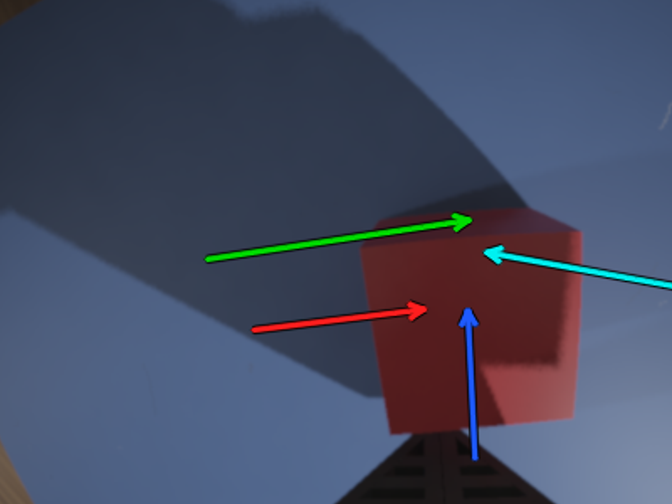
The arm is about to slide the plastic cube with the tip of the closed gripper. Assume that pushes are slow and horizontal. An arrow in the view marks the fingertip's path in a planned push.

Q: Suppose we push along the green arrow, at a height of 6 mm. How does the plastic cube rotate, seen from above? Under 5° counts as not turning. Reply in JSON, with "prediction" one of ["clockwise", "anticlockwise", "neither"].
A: {"prediction": "clockwise"}

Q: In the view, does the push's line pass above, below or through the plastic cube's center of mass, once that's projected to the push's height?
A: Above it

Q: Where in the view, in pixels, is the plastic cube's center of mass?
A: (469, 307)

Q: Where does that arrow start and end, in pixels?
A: From (207, 259) to (468, 220)
